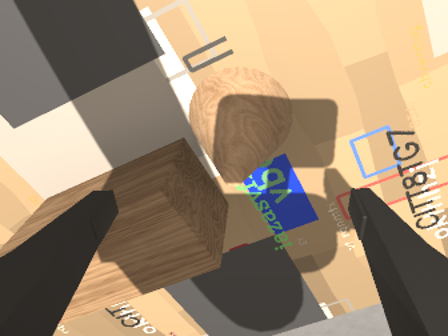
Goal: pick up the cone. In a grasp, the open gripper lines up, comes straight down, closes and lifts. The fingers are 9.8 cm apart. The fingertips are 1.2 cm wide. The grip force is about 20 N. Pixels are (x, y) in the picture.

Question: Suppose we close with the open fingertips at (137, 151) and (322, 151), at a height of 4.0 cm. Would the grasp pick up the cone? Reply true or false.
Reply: true
